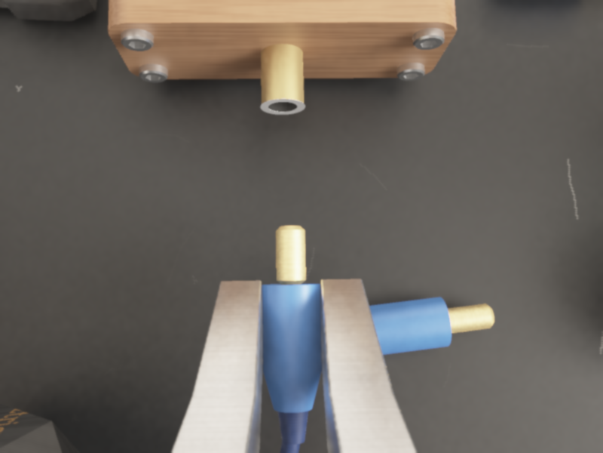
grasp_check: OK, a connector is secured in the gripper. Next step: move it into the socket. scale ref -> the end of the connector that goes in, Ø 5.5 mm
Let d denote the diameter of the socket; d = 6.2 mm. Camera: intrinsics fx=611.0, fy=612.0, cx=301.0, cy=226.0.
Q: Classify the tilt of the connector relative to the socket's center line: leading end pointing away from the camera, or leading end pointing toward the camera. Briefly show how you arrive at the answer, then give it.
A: If it were straight, the connector would be seen about 81° from end-on
It's seen about 86° from end-on
Its back end leans 86 - 81 = 5° away from the camera, so its leading end points toward the camera
Answer: toward
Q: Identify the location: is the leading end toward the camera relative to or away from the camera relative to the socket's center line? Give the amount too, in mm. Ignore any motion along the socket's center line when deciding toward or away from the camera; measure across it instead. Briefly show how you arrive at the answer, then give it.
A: Leading end at (290, 226), socket at (282, 106)
Gap along the axis ≈ 27.2 mm
Pushed straight in, it lands at (287, 90)
Its miss has a component of 16.3 px toward the camera
Scale that way ≈ 1.77 px/mm
Offset = 16.3 / 1.77 = 9.2 mm
Answer: toward, 9.2 mm
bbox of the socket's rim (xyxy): [268, 101, 297, 111]
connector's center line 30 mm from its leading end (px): (292, 386)
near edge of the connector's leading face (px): (290, 225)
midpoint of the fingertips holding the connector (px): (291, 307)
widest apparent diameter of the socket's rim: 29 px
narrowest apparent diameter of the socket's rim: 10 px
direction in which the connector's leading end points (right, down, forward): [-0.02, -1.00, 0.07]
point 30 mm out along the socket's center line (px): (285, 247)
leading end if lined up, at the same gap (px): (285, 233)
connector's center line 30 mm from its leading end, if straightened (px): (294, 388)
